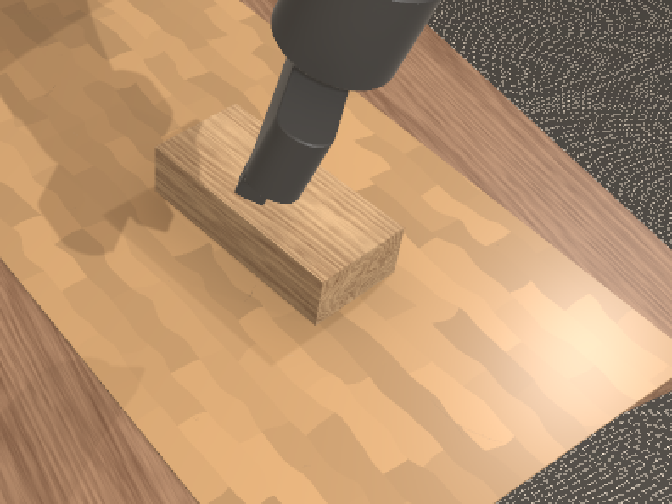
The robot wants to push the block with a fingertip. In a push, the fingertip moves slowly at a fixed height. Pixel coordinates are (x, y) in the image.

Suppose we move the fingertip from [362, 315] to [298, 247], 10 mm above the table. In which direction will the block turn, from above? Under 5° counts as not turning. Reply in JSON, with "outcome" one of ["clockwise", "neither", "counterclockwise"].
{"outcome": "neither"}
